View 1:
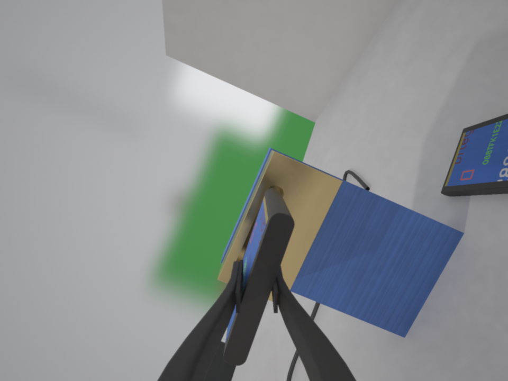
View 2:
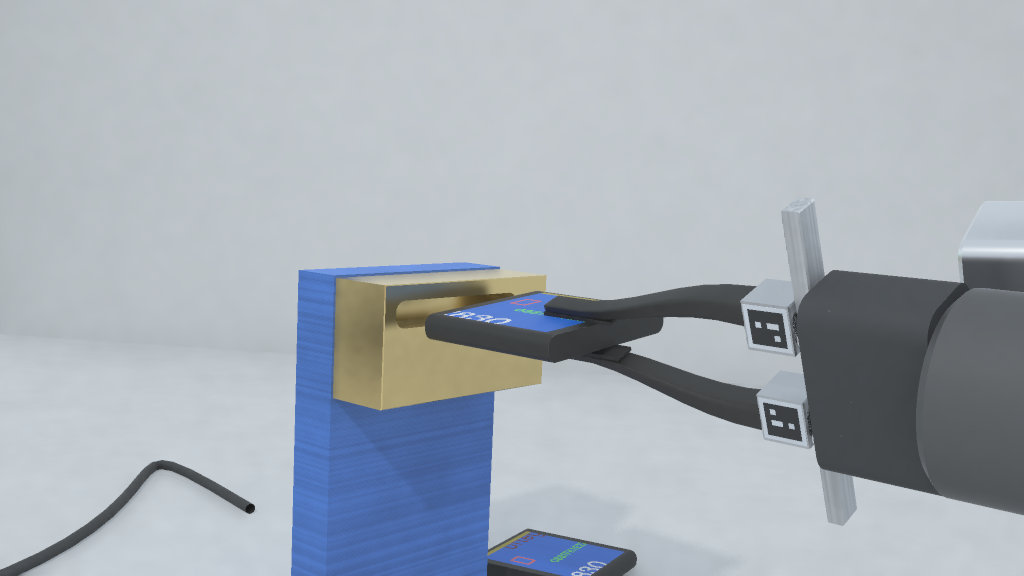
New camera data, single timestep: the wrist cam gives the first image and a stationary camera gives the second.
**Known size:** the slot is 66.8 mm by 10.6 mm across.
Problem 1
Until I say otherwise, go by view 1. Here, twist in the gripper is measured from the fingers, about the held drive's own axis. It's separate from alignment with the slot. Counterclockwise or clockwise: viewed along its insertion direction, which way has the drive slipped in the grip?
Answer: It has slipped clockwise in the grip.

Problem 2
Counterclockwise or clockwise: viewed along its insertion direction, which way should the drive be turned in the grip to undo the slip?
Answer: It should be turned counterclockwise in the grip.

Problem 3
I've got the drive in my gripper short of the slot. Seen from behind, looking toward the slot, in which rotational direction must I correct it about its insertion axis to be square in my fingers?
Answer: Counter-clockwise

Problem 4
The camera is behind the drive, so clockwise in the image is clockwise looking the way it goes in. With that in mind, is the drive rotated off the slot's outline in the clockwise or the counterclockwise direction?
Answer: It's rotated off in the counterclockwise direction.

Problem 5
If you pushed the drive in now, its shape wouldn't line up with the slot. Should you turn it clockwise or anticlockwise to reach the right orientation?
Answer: Turn it clockwise.
